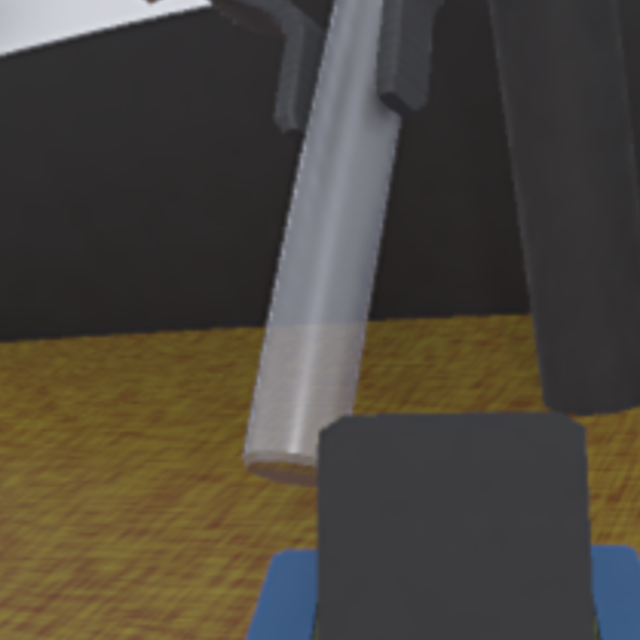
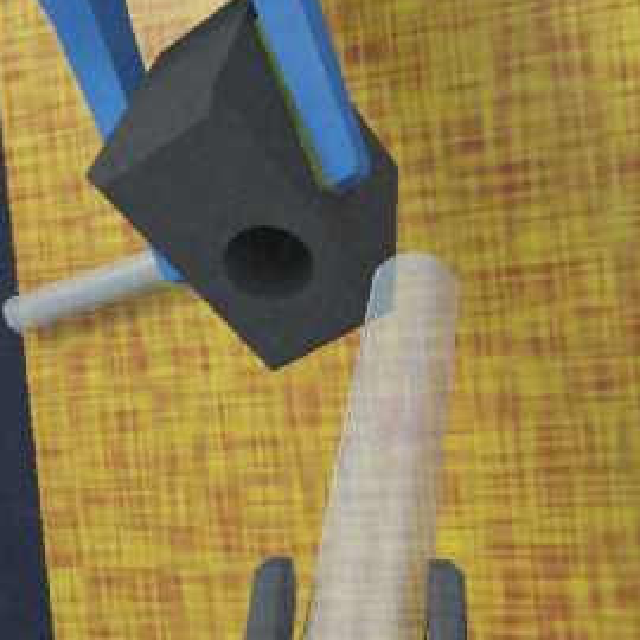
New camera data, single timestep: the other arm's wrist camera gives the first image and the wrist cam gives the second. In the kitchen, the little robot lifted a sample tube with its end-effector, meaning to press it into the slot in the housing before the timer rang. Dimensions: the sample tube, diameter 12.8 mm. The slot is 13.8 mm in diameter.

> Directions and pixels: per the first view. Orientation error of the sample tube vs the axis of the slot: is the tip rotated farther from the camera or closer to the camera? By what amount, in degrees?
1° closer
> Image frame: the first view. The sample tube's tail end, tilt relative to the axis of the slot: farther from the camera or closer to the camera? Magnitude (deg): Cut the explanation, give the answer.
1° farther
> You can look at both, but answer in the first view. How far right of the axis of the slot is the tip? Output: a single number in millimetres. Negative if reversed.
-17.2
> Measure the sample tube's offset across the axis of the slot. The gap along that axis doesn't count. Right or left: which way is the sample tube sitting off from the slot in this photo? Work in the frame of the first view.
left
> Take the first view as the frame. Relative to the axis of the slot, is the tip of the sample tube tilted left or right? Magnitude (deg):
8° left
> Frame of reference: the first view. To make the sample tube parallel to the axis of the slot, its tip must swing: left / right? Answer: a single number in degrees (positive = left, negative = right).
-8
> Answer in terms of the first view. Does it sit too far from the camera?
Yes.
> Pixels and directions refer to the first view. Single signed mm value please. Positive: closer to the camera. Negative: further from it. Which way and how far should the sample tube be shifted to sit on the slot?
14.5
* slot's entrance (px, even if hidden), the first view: (435, 472)
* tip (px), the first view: (291, 474)
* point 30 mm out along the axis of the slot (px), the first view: (432, 233)
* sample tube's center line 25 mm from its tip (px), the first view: (322, 294)
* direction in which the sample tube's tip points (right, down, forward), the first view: [-0.12, 0.95, -0.30]
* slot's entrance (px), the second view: (268, 264)
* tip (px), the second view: (416, 282)
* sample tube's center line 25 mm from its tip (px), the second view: (397, 409)
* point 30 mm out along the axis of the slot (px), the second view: (237, 397)
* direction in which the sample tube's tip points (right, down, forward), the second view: [0.15, -0.69, 0.70]
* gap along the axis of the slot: 3.3 mm
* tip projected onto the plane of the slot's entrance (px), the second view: (416, 270)
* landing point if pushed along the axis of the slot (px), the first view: (291, 499)
